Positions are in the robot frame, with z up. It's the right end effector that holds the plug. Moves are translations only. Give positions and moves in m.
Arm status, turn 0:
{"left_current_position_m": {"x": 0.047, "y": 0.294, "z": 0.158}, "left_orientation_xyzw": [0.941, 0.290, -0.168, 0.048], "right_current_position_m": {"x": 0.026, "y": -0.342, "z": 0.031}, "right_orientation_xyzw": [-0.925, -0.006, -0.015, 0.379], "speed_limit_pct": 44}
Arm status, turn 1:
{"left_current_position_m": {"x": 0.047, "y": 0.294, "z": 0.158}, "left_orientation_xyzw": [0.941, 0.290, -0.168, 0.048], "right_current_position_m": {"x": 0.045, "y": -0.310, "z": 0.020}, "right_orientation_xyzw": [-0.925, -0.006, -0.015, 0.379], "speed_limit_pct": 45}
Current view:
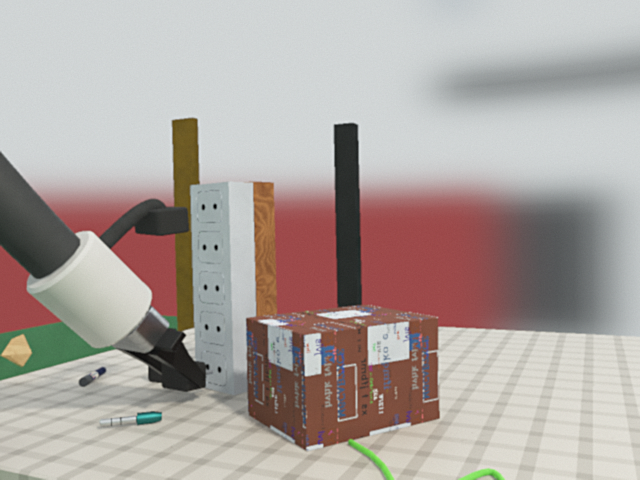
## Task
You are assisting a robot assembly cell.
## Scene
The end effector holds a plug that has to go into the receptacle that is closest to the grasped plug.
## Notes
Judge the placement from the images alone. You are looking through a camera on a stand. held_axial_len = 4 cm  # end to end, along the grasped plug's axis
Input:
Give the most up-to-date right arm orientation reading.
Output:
[-0.925, -0.006, -0.015, 0.379]
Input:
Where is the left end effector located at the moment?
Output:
{"x": 0.047, "y": 0.294, "z": 0.158}
